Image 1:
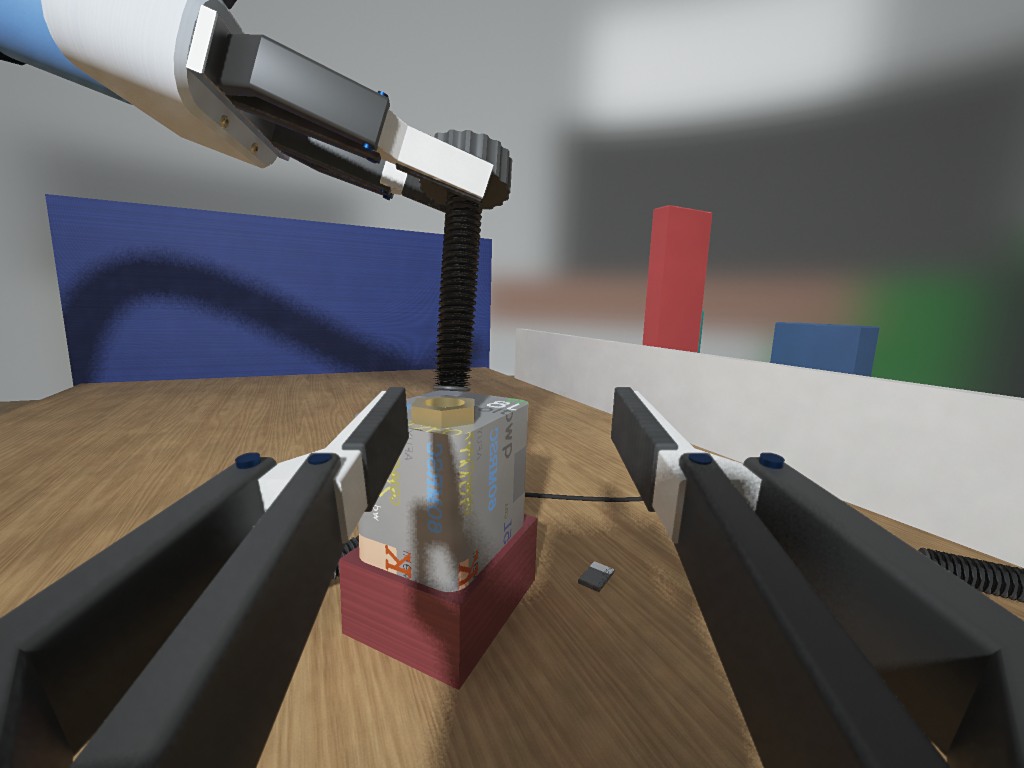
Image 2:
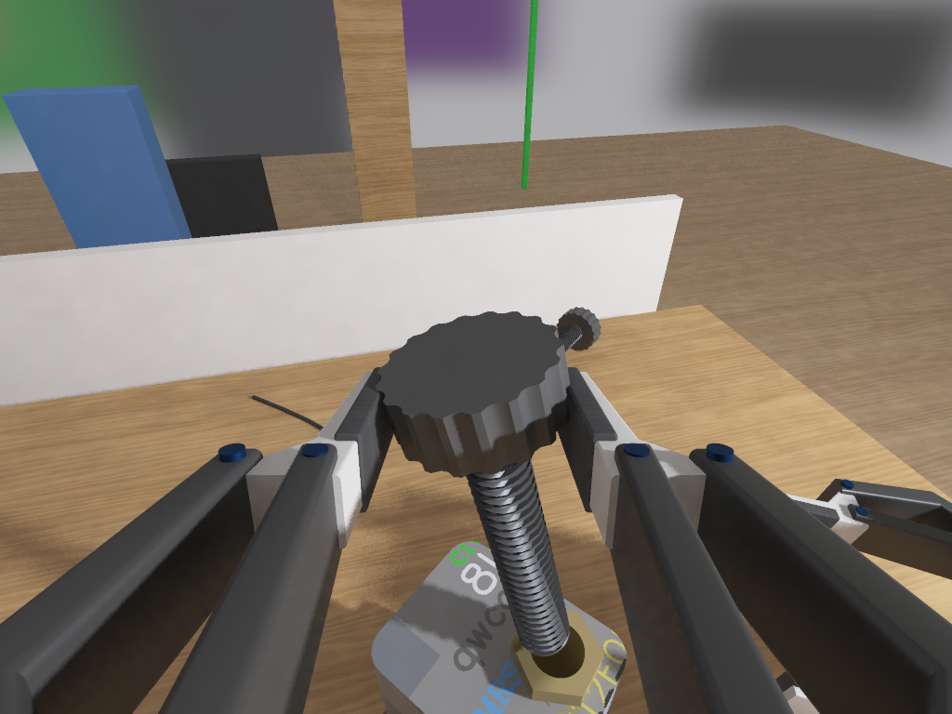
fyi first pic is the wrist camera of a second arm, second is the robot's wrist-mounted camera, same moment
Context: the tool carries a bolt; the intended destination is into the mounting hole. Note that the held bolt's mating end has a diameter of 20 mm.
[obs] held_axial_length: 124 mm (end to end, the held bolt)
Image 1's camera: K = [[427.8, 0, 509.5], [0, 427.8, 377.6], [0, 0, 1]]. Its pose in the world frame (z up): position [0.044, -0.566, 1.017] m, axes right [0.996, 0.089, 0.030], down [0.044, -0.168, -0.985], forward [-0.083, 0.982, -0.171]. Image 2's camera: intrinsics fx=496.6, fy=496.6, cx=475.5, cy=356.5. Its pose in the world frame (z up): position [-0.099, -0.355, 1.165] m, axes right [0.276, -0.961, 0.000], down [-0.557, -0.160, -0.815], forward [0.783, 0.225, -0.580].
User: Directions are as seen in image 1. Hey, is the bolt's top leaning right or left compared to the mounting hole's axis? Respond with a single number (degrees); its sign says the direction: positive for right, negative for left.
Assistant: 4
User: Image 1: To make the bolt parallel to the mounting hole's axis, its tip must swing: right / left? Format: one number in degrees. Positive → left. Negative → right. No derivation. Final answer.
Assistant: -4
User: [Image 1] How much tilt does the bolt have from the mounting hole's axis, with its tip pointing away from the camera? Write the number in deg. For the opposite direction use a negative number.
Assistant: -13
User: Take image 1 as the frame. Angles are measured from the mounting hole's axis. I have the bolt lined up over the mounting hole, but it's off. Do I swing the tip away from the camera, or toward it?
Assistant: Away from the camera.
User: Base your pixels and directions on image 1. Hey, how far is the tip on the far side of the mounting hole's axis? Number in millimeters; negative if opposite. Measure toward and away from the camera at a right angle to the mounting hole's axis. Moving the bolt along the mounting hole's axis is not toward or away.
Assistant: 5
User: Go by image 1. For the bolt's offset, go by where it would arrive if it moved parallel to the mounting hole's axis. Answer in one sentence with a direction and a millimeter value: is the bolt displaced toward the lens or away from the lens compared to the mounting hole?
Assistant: It is displaced 5 mm away from the lens.
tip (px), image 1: (451, 390)
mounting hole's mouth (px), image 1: (444, 402)
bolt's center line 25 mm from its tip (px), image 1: (454, 342)
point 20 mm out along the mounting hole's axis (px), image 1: (444, 362)
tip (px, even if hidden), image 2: (544, 630)
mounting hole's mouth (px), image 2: (557, 648)
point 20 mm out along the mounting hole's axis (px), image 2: (562, 621)
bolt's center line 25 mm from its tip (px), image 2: (533, 591)
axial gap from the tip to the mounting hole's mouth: 5 mm
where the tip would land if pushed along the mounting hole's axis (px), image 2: (543, 637)
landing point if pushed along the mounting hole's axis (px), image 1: (451, 400)
